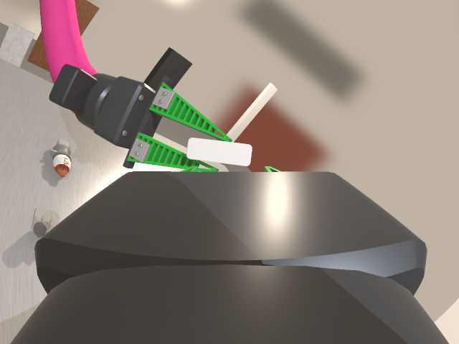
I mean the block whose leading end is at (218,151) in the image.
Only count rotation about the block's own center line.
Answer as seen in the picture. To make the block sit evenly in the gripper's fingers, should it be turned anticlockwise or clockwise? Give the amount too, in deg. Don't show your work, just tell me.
clockwise, 17°

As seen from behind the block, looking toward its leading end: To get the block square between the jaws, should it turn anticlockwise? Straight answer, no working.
yes

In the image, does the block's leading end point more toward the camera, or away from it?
toward

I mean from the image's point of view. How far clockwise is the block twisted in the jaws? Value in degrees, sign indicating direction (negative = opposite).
-17
